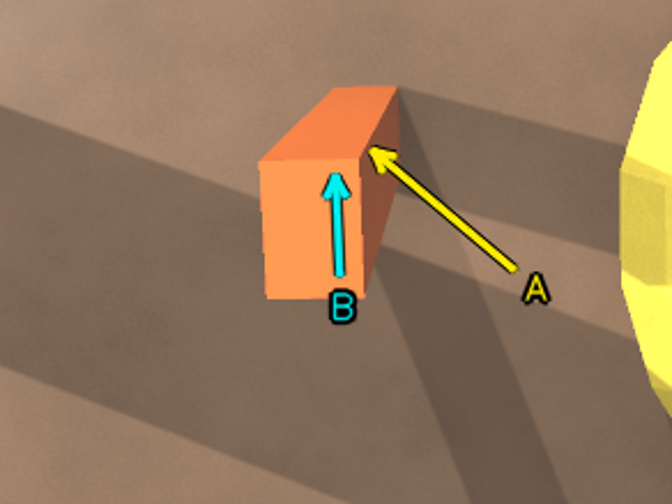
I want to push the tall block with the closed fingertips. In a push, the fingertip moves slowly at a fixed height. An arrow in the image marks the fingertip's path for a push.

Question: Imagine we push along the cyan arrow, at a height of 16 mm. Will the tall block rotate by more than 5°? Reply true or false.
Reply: true
